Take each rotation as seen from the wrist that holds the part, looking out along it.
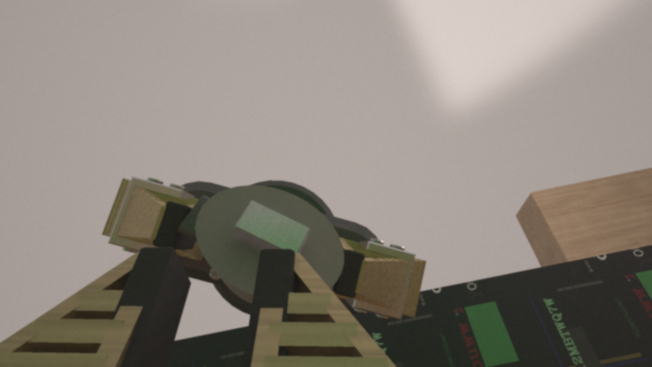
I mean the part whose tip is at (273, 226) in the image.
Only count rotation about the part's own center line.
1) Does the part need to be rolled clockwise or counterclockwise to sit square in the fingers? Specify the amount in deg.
clockwise, 12 deg
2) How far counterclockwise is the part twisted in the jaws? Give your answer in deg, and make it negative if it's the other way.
12
